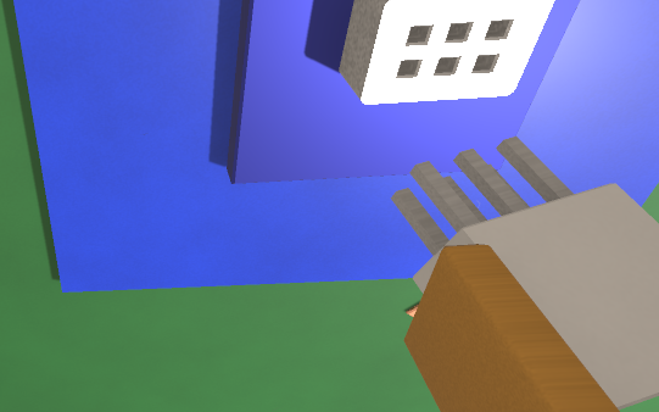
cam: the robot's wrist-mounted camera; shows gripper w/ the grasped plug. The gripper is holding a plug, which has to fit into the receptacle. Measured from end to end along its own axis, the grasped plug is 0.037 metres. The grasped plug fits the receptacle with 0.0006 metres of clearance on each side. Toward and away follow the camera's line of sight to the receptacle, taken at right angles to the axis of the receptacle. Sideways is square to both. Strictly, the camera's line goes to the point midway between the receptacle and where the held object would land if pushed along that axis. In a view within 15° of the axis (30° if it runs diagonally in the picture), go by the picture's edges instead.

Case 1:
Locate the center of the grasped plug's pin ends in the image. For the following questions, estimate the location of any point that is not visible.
[451, 168]

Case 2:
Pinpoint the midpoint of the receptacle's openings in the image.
[452, 49]

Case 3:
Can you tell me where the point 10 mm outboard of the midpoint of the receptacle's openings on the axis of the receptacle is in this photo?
[479, 73]

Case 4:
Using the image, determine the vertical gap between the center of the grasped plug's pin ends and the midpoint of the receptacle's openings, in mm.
33.9 mm

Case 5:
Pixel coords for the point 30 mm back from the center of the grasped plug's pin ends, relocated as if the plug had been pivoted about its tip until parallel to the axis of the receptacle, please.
[580, 322]

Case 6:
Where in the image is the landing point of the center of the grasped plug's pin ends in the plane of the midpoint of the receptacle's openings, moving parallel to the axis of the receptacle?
[368, 69]

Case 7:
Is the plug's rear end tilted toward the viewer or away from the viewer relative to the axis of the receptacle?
Away

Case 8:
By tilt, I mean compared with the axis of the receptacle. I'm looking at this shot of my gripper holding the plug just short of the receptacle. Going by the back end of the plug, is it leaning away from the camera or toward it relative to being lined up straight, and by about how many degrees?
Away from the camera, 22°
